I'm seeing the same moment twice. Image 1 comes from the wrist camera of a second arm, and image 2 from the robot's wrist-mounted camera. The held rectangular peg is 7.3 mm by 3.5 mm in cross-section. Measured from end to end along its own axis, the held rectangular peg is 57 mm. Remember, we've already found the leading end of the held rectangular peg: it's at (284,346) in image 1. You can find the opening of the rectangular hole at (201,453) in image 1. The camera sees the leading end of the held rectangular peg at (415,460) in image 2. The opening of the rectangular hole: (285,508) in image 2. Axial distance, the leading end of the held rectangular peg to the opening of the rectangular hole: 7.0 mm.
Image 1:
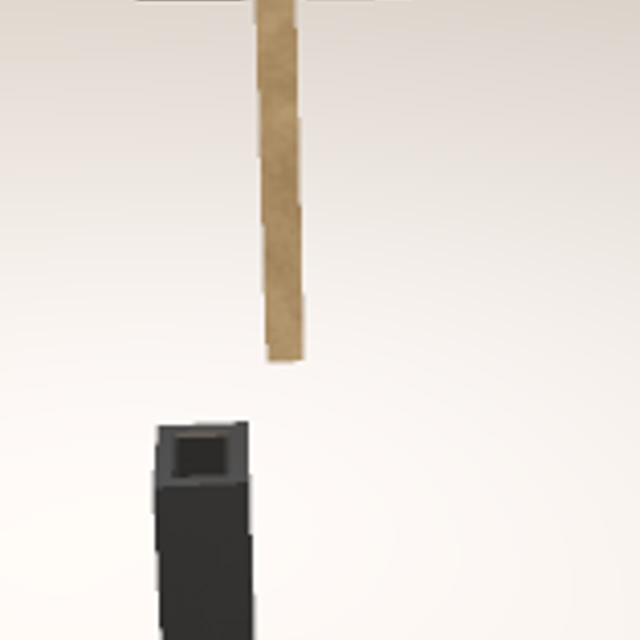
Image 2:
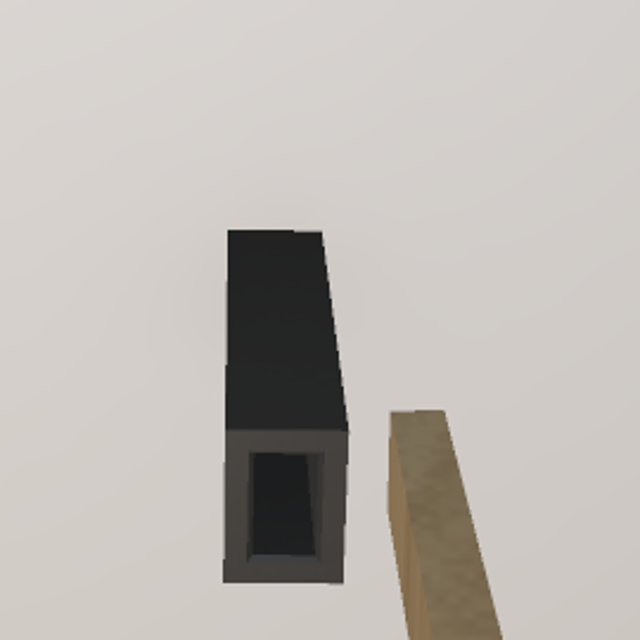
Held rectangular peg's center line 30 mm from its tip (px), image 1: (276,54)
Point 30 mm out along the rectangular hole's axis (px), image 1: (189,158)
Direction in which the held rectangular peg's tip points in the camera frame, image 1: [-0.04, 0.93, 0.35]
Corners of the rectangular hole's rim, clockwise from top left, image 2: (254,456), (318,456), (315,558), (252,558)
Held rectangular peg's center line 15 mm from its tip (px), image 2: (447,613)
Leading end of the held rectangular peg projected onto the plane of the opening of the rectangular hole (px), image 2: (403,403)
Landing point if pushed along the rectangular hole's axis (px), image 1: (286,409)

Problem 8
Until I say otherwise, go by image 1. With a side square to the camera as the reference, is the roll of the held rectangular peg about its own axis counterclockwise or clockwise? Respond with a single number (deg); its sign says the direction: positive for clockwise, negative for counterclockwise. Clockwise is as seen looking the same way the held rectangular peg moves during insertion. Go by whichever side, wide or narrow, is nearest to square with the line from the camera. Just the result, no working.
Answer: -2

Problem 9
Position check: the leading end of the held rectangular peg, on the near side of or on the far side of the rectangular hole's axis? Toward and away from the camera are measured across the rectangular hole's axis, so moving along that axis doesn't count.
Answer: Far side

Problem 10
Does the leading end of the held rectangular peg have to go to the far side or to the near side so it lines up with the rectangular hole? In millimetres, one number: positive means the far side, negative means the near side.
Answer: -8
